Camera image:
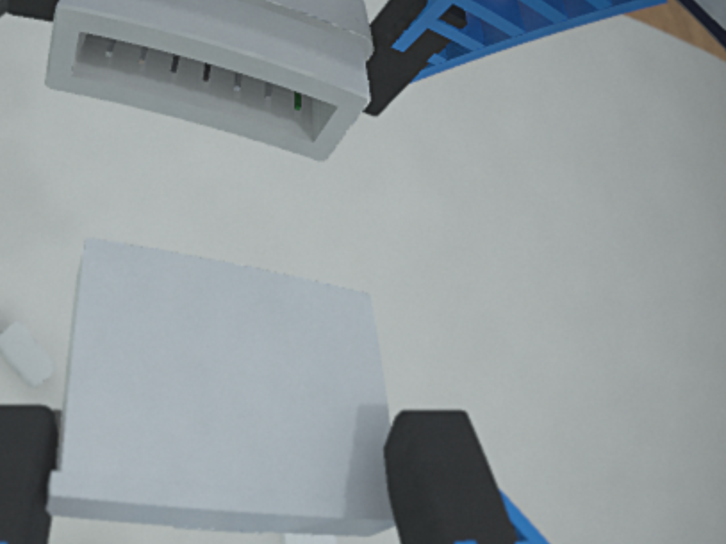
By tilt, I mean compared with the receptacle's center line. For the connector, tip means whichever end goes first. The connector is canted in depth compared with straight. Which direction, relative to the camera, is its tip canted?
Away from the camera
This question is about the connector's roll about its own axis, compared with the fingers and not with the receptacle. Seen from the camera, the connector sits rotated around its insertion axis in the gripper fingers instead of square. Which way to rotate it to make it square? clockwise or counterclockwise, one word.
counterclockwise
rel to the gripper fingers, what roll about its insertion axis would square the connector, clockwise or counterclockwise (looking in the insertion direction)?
counterclockwise
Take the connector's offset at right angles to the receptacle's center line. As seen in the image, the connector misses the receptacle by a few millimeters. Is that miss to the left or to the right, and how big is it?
To the right, 5 mm
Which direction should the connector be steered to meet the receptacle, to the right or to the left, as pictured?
It should be steered to the left.
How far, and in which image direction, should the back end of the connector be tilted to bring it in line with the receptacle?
5.5° to the left
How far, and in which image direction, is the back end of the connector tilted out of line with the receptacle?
5.5° to the right
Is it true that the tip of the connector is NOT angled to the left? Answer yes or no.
no
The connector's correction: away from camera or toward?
Toward the camera.
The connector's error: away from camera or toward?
Away from the camera.
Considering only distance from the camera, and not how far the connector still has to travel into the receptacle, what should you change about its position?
Move it closer to the camera
